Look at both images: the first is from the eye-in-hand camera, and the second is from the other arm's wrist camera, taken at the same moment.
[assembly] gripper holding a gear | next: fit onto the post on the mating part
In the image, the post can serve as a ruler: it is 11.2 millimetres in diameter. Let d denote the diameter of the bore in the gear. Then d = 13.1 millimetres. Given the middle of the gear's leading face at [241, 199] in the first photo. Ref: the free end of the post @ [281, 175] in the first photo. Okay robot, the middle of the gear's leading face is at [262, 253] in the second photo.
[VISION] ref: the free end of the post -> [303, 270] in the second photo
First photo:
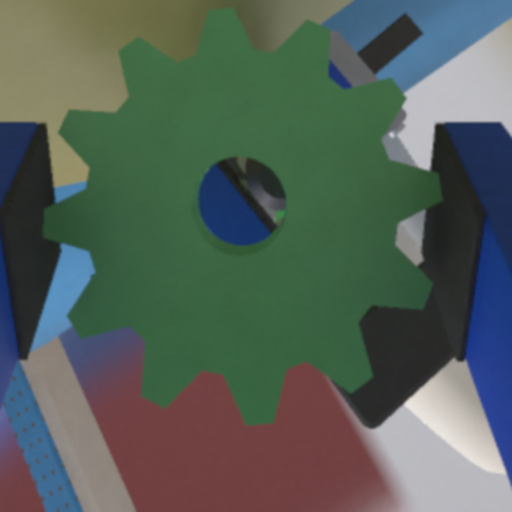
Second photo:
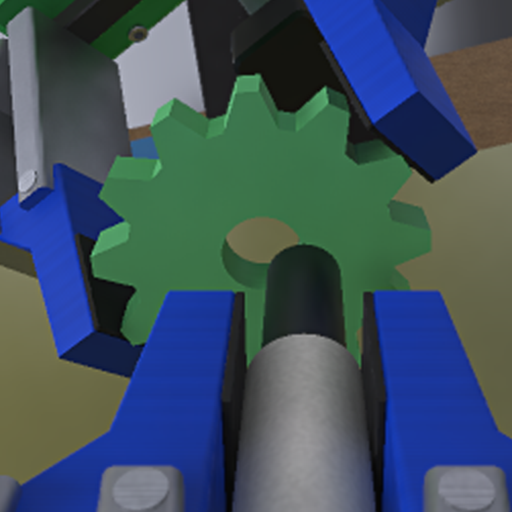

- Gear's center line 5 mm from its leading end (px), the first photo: [240, 202]
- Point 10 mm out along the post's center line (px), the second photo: [303, 237]
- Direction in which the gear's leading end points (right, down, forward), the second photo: [0.03, 0.33, -0.94]
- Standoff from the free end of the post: 7.9 mm
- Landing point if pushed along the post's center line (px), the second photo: [259, 280]
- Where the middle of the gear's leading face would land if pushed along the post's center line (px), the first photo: [241, 194]
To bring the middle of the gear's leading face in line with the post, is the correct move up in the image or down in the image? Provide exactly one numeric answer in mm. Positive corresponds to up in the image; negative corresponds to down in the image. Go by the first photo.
2.9
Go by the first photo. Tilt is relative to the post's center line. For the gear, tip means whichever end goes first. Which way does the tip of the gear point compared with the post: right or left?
Right
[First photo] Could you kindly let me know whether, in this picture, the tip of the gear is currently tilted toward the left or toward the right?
The tip is tilted toward the right.
